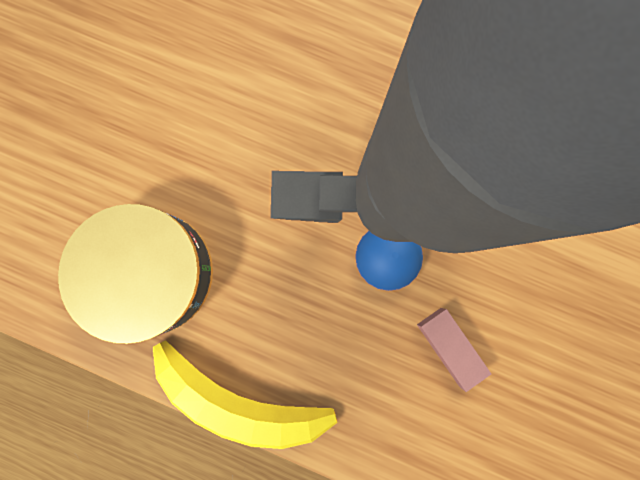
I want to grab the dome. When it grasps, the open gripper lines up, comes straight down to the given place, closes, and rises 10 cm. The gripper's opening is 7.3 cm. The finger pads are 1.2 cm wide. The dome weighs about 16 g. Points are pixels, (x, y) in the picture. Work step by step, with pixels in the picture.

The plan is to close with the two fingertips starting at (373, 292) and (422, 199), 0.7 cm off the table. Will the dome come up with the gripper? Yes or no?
Way in: clear.
The fingers overlap it by 1.6 cm from their tips.
Width at the pads: 4.3 cm
Once gripped, the pads press on it about 20° from head-on.
Weight: about 16 g
Center of mass: (390, 256), 0.1 cm horizontally from the middle of where it's gripped
The pads can hold that.
Answer: Yes
